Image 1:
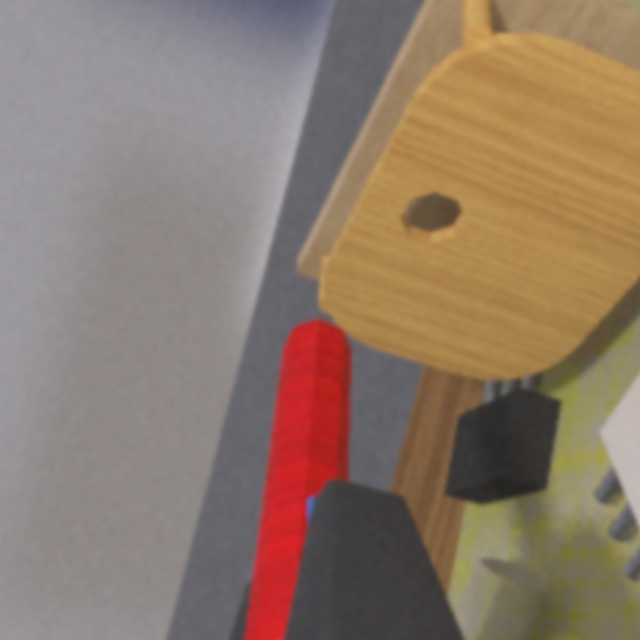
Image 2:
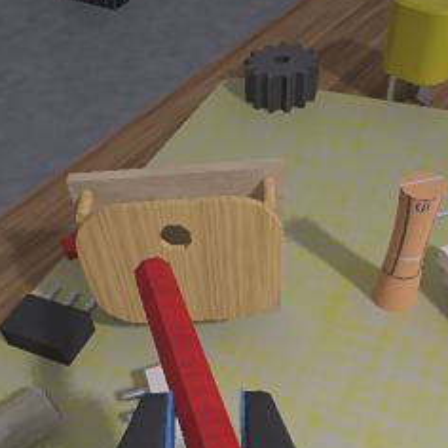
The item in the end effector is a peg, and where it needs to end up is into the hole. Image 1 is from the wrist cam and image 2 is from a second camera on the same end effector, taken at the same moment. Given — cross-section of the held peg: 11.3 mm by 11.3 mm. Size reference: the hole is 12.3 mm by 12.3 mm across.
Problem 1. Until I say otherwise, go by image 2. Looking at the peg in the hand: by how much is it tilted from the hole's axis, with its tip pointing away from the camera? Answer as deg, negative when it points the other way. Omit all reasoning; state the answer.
+9
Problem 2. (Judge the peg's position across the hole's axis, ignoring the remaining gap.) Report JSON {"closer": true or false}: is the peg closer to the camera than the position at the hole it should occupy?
{"closer": true}
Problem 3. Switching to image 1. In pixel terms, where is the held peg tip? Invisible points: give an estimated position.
(317, 348)
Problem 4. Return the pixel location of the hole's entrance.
(432, 218)
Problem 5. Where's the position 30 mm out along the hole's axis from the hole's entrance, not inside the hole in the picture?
(433, 326)
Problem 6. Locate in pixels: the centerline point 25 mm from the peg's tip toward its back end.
(311, 428)
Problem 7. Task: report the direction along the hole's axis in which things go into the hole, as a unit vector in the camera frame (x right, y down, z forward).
[0.06, -0.84, 0.53]
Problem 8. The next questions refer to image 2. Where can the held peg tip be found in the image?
(152, 272)
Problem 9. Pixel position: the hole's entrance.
(175, 238)
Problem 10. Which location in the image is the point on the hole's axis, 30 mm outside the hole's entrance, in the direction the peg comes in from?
(171, 294)
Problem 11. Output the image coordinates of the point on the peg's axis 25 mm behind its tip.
(170, 324)
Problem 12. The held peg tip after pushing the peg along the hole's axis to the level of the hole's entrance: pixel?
(161, 188)
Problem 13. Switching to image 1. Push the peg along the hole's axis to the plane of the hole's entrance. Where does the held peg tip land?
(329, 190)
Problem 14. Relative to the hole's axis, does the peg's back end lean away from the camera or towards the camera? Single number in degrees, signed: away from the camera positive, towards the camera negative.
-17
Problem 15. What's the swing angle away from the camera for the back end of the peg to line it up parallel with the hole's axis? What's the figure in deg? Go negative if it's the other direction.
+17
